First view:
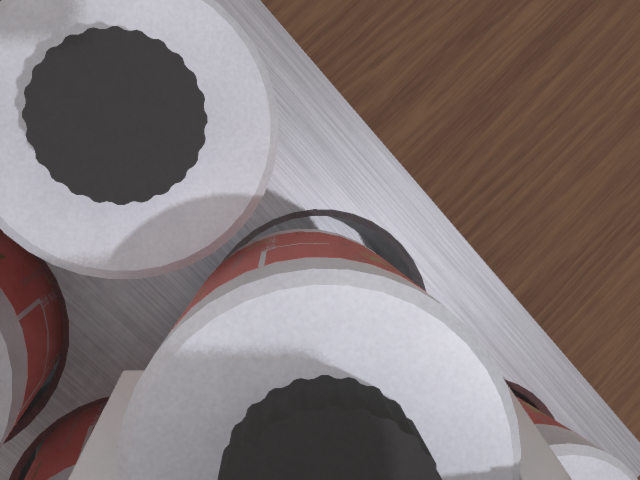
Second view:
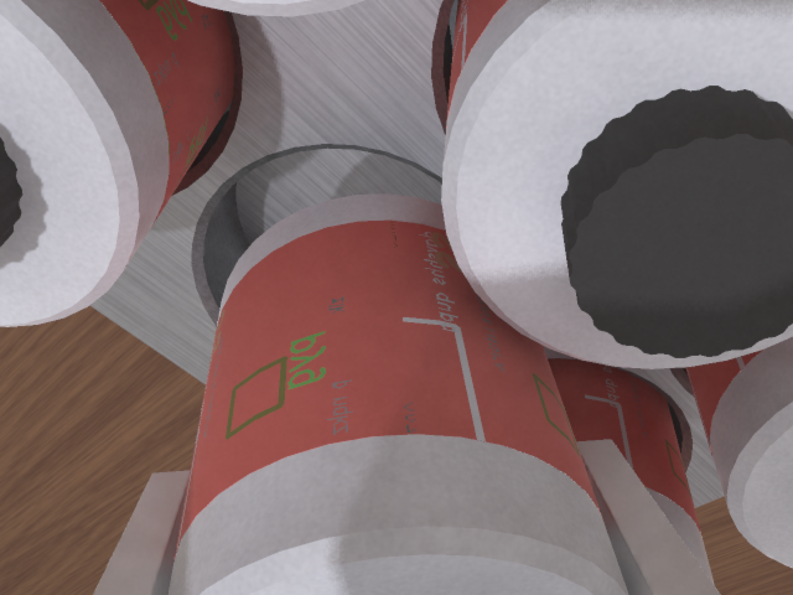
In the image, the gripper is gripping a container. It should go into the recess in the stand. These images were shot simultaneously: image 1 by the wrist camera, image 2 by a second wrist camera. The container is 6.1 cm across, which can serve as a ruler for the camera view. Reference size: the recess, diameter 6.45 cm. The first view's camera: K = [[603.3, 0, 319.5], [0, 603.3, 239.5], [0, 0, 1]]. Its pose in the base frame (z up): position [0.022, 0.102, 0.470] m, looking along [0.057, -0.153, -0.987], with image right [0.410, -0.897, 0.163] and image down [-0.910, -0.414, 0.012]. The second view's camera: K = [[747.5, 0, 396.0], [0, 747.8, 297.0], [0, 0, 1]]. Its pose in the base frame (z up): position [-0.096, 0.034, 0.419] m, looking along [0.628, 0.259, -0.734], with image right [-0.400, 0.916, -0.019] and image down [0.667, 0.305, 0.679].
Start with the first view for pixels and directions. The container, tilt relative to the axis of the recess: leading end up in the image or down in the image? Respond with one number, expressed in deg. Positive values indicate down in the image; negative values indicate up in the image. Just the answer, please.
-1
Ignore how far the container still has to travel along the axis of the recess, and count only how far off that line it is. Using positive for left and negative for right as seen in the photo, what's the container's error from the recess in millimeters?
+7 mm
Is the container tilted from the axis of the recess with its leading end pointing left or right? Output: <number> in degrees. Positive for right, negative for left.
10
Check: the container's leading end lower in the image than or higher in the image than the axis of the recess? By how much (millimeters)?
lower, 1 mm
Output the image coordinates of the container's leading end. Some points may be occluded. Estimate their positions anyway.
(303,341)
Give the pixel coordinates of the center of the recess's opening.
(320,327)
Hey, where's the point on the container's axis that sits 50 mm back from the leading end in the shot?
(314,413)
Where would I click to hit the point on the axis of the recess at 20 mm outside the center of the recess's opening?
(338,344)
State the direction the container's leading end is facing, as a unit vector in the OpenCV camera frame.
[-0.07, -0.10, 0.99]
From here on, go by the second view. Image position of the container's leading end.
(373,319)
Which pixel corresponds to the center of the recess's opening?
(346,286)
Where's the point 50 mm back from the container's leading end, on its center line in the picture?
(390,528)
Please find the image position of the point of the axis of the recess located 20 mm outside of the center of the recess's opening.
(332,348)
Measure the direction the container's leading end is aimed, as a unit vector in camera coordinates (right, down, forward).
[-0.07, -0.61, 0.79]
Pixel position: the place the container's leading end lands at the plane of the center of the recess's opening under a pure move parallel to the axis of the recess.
(380,285)
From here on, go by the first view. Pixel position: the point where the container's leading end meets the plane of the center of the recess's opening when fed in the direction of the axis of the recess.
(295,331)
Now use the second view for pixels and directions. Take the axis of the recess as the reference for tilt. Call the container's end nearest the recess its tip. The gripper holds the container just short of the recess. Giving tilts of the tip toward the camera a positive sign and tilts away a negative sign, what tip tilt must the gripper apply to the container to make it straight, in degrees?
+3°
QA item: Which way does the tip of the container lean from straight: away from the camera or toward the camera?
The tip leans 3° away from the camera.
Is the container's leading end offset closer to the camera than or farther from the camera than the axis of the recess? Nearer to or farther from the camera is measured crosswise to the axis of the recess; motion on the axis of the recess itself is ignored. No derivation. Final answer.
closer
